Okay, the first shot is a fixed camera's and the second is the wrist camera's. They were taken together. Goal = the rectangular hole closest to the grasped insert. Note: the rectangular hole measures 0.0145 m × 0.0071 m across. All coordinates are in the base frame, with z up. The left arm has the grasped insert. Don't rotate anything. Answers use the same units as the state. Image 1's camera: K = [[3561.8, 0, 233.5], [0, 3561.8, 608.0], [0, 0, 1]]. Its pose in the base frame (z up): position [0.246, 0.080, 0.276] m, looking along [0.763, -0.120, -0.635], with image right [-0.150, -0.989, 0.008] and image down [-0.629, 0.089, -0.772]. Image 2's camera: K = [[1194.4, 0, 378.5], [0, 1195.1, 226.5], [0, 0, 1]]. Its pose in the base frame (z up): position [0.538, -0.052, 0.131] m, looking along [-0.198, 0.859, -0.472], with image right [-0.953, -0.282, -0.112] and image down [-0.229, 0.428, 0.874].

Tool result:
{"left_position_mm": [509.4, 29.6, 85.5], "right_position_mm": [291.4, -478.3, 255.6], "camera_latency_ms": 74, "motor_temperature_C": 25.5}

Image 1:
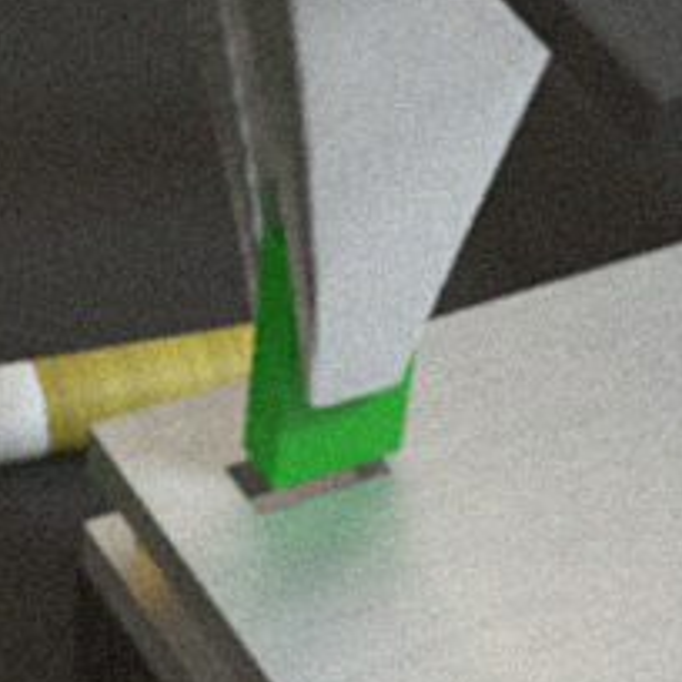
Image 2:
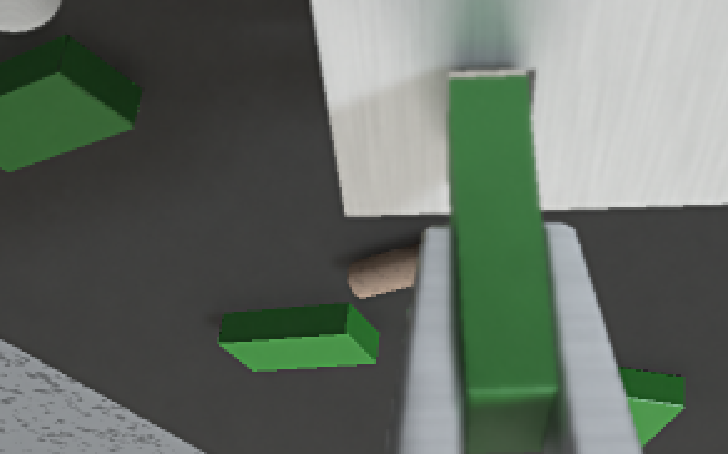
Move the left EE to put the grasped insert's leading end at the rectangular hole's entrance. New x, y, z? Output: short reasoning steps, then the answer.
Now at [509.4, 29.6, 85.5]
Move by [-1.0, 1.4, -1.3]
x: 509.4 - 1.0 = 508.4
y: 29.6 + 1.4 = 31.0
z: 85.5 - 1.3 = 84.2
Answer: [508.4, 31.0, 84.2]
